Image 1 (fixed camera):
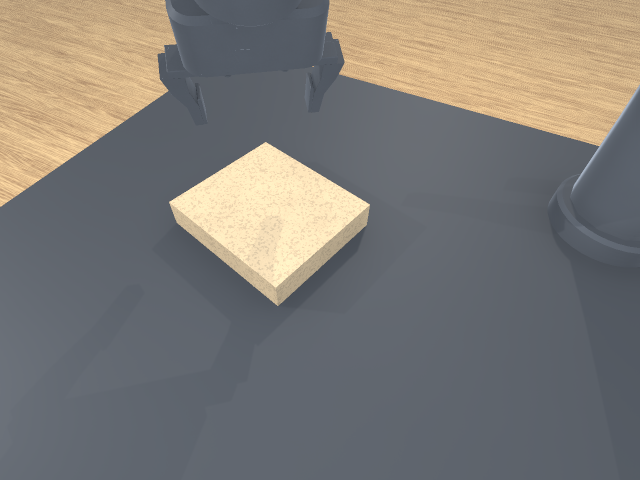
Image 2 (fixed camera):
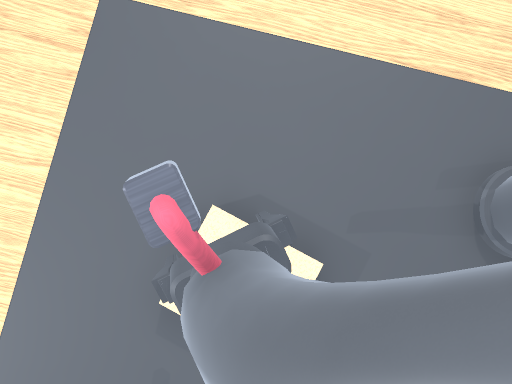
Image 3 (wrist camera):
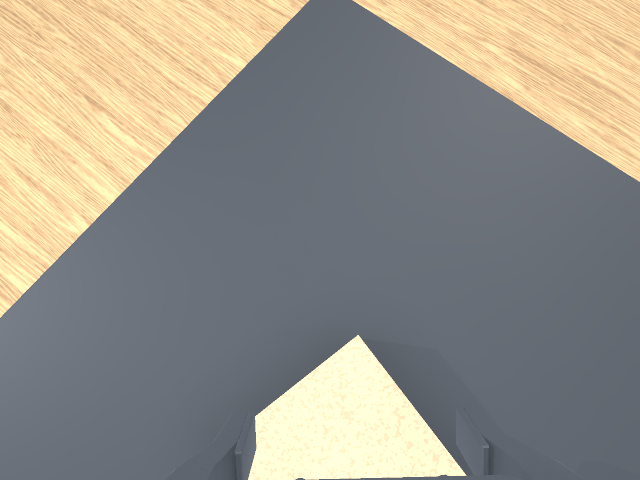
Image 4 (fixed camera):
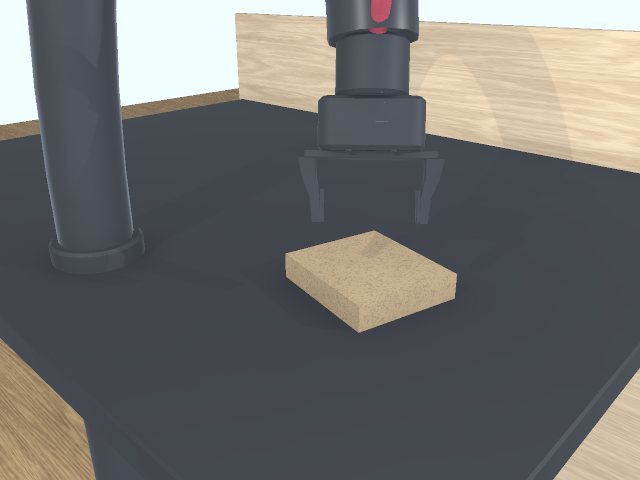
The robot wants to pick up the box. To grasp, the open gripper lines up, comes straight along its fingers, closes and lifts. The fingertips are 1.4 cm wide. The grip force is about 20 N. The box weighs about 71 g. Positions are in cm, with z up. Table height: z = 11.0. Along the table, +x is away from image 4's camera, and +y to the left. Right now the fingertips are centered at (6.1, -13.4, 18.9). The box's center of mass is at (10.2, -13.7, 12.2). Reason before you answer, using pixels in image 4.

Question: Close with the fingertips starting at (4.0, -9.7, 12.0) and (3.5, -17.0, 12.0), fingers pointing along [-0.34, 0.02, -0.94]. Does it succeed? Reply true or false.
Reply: Open fingertips: (323, 313) and (414, 315)
Their height above the table: 1.0 cm
Way in: clear.
The fingers overlap it by 1.8 cm from their tips.
They meet a corner or a slope.
That's too steep for friction to hold.
Answer: false
